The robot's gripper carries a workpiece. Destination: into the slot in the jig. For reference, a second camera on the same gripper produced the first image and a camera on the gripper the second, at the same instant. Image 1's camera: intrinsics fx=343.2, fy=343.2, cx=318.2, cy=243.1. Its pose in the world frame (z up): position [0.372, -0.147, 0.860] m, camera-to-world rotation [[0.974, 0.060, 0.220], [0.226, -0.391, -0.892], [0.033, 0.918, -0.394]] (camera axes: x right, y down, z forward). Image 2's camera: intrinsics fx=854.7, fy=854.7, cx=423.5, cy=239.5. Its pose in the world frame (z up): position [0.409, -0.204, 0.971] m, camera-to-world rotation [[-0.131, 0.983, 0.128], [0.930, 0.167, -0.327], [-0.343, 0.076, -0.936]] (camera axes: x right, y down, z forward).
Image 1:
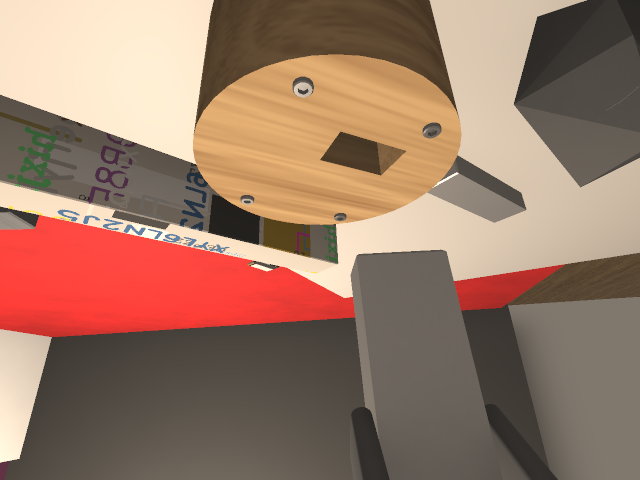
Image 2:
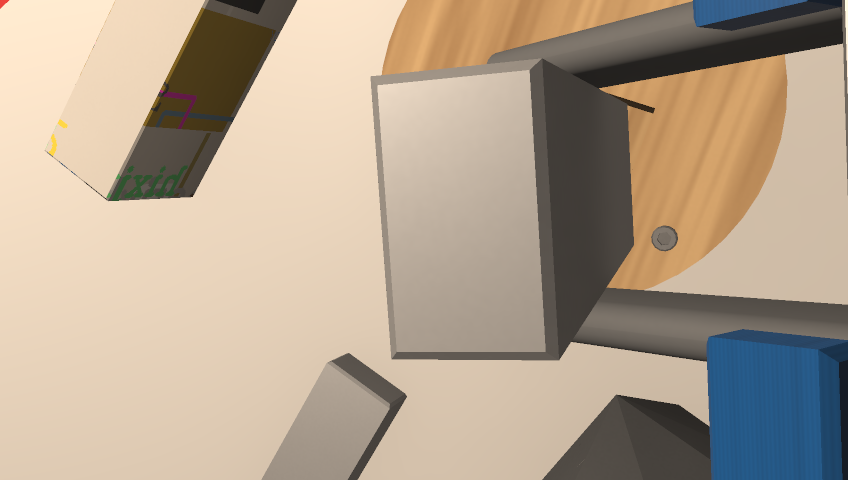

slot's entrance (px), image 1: [362, 155]
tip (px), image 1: [395, 260]
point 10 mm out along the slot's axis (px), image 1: [365, 181]
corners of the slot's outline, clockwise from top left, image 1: [340, 131], [406, 150], [381, 175], [319, 160]
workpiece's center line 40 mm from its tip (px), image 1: [424, 428]
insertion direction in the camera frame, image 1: [-0.03, -0.92, 0.39]
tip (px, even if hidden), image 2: [588, 177]
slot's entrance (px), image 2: [601, 152]
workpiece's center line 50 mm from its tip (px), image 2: [533, 194]
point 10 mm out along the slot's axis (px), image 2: [593, 151]
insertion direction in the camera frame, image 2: [0.34, -0.08, 0.94]
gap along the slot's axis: 37 mm
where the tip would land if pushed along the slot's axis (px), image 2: [618, 176]
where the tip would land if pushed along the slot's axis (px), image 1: [380, 148]

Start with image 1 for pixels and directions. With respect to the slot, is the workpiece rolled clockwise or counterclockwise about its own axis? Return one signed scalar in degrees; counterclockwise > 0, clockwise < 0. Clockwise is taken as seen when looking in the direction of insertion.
23

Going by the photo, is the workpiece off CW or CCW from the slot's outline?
It's off 23° CCW.

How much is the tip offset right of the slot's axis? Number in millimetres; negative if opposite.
6

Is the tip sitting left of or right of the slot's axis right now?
right

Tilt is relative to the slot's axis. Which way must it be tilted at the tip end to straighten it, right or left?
right

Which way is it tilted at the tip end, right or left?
left

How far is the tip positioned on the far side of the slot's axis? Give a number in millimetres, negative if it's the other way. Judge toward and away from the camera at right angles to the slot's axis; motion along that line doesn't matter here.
-2

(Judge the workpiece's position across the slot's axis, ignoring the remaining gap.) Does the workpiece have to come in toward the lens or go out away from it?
out

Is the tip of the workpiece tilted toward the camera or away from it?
away

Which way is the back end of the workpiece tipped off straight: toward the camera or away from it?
The back end is tipped toward the camera.
